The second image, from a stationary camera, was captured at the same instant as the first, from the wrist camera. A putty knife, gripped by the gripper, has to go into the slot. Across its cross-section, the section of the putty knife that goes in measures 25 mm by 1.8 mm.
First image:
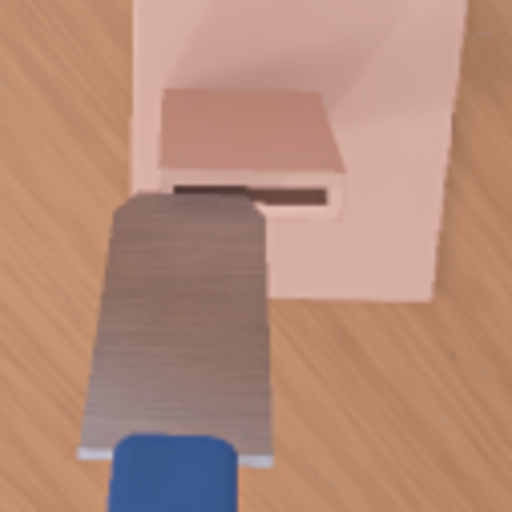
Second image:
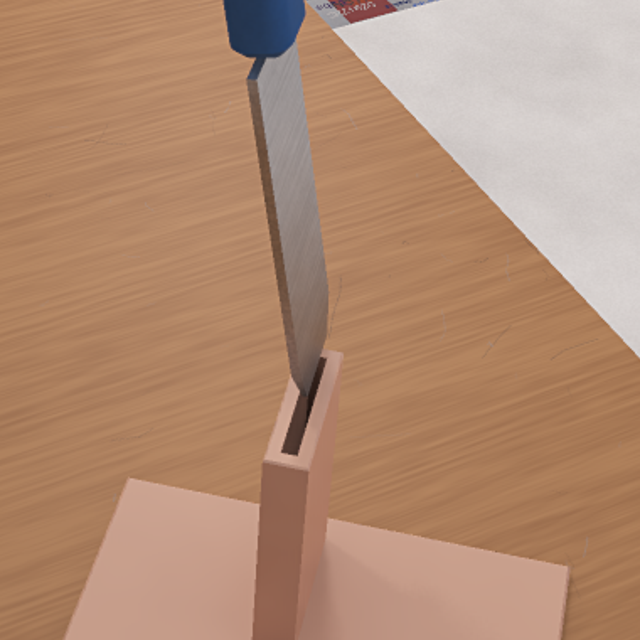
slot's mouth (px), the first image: (250, 195)
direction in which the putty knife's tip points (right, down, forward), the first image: [0.07, -0.59, 0.80]
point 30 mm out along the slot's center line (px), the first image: (258, 257)
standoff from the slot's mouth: 0.4 mm
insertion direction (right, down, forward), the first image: [0.05, -0.45, 0.89]
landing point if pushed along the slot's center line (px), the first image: (190, 195)
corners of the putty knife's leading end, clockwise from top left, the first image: (137, 191), (243, 195), (243, 200), (137, 196)
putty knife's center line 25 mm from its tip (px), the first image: (186, 272)
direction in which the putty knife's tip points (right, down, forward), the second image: [0.10, 0.78, 0.61]
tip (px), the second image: (315, 365)

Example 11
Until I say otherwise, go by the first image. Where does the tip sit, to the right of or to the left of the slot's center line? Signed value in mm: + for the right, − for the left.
-10.2

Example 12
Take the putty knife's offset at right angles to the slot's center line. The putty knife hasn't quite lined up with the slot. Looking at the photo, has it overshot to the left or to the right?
It has overshot to the left.
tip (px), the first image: (190, 195)
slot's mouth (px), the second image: (304, 404)
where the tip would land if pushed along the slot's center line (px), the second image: (315, 366)
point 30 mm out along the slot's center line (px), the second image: (314, 283)
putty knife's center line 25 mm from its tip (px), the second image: (300, 261)

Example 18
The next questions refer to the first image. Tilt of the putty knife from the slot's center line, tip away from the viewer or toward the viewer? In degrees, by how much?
toward, 9.8°

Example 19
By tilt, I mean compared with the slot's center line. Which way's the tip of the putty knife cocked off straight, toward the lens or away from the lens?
Toward

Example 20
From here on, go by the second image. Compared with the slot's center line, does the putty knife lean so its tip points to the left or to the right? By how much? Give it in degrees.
right, 9.6°

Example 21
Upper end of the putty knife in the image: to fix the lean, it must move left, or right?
right
